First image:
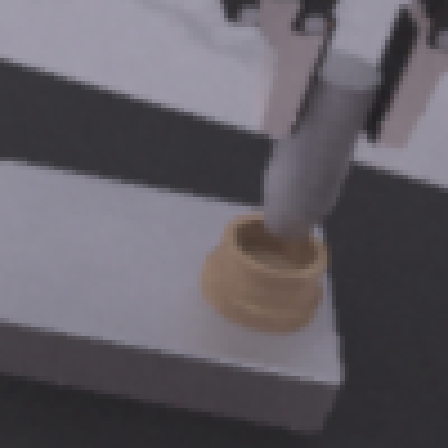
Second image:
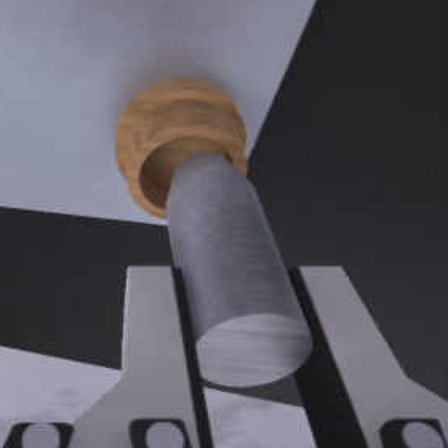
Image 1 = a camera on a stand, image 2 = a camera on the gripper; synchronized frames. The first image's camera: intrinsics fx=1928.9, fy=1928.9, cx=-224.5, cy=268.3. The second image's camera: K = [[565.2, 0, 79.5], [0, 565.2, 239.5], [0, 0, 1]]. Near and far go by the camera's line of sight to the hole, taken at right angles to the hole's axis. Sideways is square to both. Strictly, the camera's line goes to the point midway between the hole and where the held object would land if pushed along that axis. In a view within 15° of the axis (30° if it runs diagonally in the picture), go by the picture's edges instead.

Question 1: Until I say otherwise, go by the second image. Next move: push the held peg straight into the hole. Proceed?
No. Shift the held peg 3.3 mm left and 2.2 mm away from the camera. Then guide it straight in.

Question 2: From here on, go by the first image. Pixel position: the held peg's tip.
[286, 226]

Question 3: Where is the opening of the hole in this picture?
[275, 245]

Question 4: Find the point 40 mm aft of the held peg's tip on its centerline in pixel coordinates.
[335, 91]

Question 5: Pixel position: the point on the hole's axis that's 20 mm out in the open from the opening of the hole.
[300, 180]

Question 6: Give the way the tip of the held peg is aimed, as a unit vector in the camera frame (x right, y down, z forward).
[-0.14, 0.80, 0.59]

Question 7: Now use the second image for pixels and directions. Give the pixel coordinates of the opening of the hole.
[186, 176]

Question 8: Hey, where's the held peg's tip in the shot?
[201, 174]

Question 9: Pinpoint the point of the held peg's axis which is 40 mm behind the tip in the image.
[242, 320]

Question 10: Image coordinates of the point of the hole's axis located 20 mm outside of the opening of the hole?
[200, 238]

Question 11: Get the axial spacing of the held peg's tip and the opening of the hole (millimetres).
3.7 mm

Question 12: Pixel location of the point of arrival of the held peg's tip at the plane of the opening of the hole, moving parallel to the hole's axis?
[199, 164]

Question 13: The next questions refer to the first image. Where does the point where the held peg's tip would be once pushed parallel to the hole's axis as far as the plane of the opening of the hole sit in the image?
[282, 238]

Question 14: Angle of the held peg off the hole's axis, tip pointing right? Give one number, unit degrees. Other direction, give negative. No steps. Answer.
+1

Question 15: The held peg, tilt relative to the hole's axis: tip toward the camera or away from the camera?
Toward

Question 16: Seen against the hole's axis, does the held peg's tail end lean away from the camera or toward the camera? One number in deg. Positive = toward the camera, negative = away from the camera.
-2
